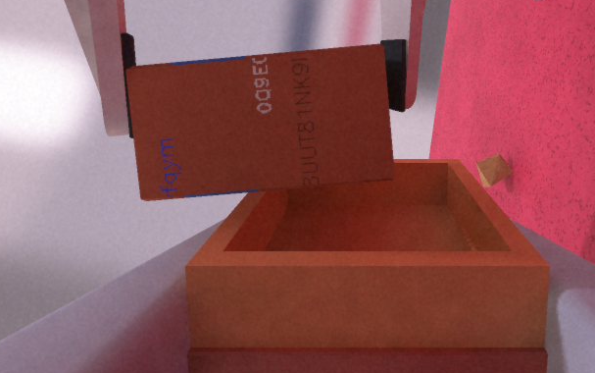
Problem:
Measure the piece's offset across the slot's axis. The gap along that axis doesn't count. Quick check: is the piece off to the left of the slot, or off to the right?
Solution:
It's off to the left.
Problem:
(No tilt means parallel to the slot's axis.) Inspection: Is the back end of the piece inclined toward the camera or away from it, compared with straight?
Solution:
The back end is inclined 5° away from the camera.
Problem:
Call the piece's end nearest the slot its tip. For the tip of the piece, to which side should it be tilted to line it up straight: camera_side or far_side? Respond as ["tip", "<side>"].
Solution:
["tip", "far_side"]
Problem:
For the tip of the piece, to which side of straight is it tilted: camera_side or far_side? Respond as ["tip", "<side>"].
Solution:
["tip", "camera_side"]
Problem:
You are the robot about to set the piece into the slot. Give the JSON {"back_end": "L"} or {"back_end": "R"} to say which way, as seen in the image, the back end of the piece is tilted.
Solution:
{"back_end": "L"}
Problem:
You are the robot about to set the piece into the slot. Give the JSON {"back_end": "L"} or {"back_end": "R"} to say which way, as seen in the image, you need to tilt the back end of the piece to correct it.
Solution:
{"back_end": "R"}
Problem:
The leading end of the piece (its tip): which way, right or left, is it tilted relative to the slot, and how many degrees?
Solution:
Right, 5°
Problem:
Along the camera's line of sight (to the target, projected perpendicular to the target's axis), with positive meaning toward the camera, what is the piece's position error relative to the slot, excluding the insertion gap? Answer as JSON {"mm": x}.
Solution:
{"mm": -6.3}
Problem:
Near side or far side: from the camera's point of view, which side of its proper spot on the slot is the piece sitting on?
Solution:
Far side
